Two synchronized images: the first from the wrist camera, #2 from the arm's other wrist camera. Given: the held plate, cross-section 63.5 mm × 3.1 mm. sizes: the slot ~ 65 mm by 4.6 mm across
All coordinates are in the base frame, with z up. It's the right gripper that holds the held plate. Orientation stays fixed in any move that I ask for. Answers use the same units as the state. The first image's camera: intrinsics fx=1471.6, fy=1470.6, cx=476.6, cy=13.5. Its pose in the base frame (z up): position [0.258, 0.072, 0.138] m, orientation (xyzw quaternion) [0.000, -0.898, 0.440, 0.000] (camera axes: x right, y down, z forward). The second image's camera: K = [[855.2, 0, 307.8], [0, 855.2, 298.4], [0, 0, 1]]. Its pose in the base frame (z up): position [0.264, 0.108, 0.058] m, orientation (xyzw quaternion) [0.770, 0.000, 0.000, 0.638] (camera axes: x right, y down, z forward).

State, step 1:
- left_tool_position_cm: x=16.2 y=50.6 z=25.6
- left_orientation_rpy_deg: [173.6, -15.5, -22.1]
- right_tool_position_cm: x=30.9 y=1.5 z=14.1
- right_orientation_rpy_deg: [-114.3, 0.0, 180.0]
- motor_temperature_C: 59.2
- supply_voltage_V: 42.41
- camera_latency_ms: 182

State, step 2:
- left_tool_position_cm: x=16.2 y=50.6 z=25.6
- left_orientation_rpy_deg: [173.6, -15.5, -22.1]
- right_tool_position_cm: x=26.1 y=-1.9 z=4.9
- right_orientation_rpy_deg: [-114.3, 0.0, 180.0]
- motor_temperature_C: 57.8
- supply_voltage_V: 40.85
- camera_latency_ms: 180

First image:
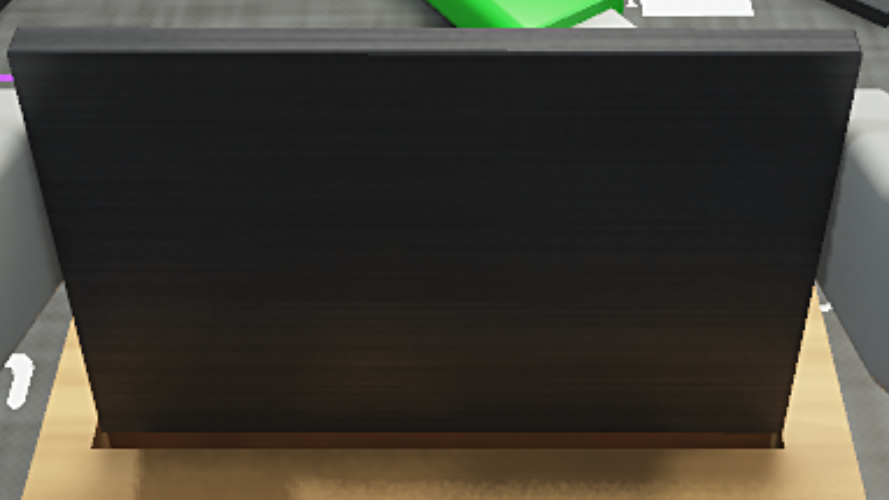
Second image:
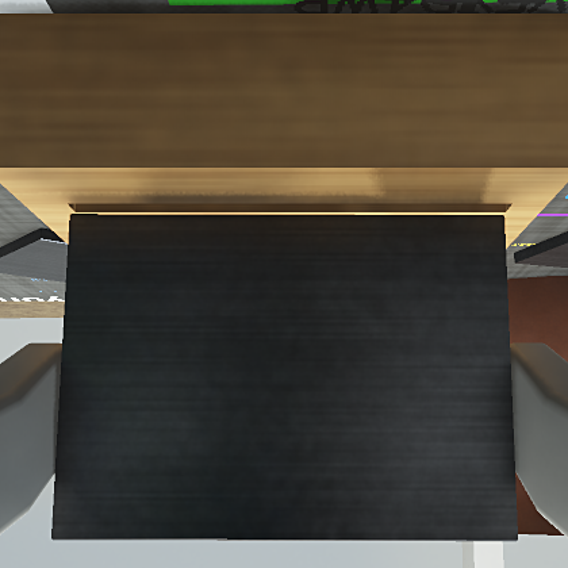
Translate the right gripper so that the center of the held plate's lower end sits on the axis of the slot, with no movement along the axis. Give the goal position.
x=26.1 y=-1.9 z=4.9
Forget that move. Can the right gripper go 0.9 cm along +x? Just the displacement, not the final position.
x=0.9 y=0.0 z=0.0
